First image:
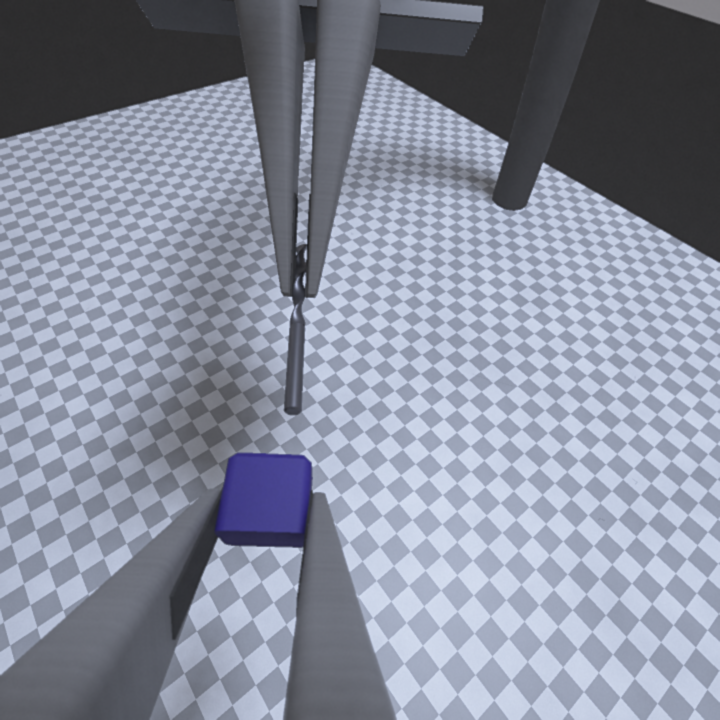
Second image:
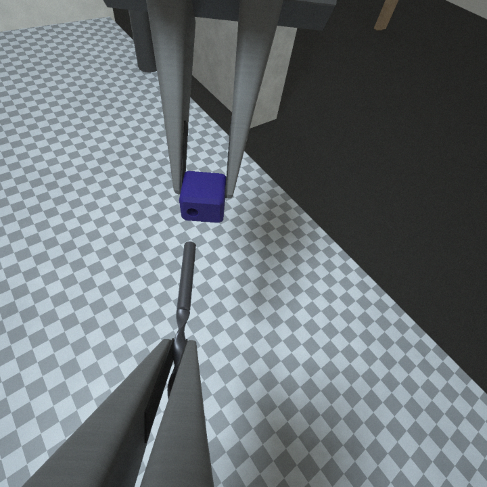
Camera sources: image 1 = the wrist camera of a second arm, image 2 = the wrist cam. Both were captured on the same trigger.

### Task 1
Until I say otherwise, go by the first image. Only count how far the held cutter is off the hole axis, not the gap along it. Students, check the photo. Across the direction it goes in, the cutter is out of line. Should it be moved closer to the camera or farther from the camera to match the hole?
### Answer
Closer

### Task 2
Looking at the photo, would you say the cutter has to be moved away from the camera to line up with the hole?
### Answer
No
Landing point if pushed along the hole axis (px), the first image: [286, 467]

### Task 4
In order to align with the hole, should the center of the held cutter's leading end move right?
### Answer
Yes

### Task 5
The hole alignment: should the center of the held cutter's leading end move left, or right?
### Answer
Right
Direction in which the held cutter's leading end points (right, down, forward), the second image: [-0.02, -0.82, 0.57]
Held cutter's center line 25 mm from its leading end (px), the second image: [185, 288]
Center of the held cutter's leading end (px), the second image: [190, 244]
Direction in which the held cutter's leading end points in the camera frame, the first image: [0.04, 0.83, -0.56]
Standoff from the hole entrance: 18.6 mm
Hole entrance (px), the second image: [192, 212]
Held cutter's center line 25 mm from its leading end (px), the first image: [296, 350]

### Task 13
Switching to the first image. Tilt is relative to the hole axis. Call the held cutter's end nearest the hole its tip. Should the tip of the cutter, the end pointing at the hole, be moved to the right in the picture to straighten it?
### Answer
No

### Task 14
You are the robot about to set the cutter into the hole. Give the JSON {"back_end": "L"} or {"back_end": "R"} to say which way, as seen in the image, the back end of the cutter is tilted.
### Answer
{"back_end": "L"}
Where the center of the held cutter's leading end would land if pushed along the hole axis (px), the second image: [194, 216]
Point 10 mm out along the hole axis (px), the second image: [189, 227]
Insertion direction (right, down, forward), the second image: [0.03, -0.81, 0.58]
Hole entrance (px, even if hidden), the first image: [289, 464]
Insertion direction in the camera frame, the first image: [-0.01, 0.83, -0.56]
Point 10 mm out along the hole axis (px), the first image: [293, 433]
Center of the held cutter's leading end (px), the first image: [292, 412]
